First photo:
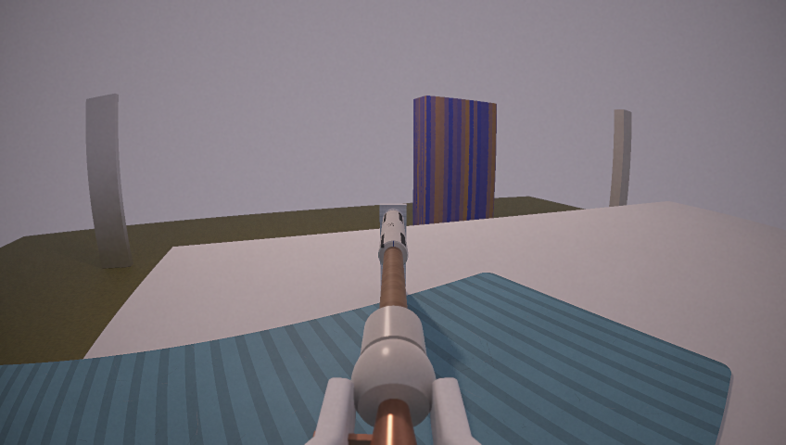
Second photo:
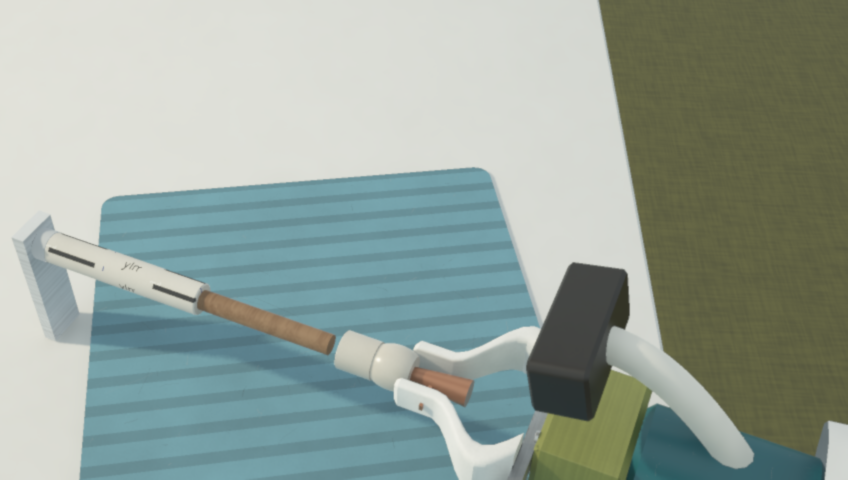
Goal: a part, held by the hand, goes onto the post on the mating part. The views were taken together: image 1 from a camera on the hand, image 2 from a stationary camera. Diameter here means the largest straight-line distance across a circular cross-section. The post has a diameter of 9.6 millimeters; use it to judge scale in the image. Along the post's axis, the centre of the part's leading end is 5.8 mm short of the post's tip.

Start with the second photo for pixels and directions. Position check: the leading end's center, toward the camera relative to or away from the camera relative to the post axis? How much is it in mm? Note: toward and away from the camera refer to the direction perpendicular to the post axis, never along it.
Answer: 0.0 mm
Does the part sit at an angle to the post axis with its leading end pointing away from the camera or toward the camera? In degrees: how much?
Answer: 0.0 degrees
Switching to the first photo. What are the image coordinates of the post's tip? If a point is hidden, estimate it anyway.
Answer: (393, 321)
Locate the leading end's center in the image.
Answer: (393, 330)
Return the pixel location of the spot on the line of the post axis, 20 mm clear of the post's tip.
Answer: (393, 358)
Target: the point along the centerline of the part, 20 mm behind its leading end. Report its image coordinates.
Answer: (393, 372)
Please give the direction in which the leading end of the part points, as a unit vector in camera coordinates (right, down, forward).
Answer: [0.00, -0.23, 0.97]
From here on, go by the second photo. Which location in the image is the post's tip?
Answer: (331, 345)
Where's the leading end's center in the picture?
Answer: (343, 349)
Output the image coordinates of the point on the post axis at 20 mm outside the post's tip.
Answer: (372, 359)
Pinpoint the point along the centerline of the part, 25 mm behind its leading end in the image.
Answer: (395, 367)
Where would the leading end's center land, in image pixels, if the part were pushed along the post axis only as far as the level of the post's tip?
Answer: (331, 345)
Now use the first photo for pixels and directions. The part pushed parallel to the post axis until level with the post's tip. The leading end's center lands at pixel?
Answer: (393, 321)
